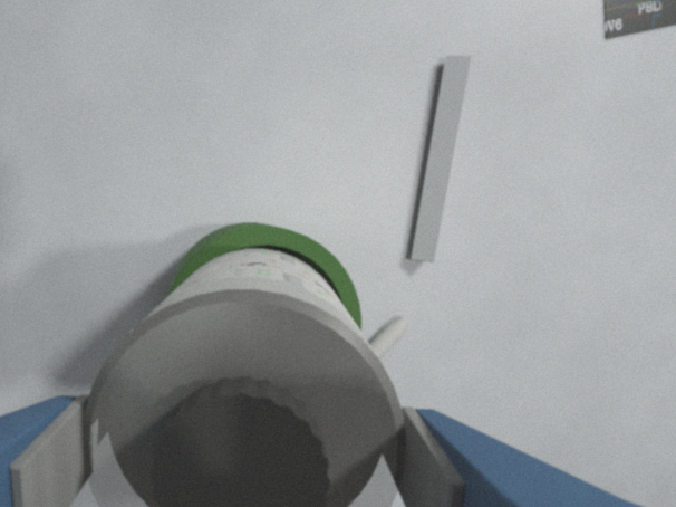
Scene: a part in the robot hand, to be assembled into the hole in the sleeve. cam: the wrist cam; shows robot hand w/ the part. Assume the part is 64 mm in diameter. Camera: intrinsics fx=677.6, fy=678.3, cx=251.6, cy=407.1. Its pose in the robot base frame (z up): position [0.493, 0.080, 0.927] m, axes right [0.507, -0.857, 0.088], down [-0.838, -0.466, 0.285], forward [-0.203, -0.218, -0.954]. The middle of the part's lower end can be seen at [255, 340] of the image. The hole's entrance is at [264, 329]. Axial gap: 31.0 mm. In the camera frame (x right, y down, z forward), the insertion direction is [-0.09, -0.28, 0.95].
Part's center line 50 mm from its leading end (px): [251, 375]
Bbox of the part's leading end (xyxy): [171, 254, 340, 421]
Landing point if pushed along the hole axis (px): [248, 326]
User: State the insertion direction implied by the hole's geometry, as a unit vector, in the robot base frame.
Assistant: [0.00, 0.00, -1.00]
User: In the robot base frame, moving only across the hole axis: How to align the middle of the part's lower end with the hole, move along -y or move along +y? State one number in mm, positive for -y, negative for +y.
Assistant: 6
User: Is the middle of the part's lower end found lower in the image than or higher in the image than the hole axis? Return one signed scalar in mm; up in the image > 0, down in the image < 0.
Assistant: 2
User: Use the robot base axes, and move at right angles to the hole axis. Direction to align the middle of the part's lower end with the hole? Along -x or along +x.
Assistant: +x
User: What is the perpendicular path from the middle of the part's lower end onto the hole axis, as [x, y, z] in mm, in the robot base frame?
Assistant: [1.8, -6.2, 0.0]
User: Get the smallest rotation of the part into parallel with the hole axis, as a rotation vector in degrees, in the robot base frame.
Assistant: [6, 4, 0]
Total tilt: 6.6°
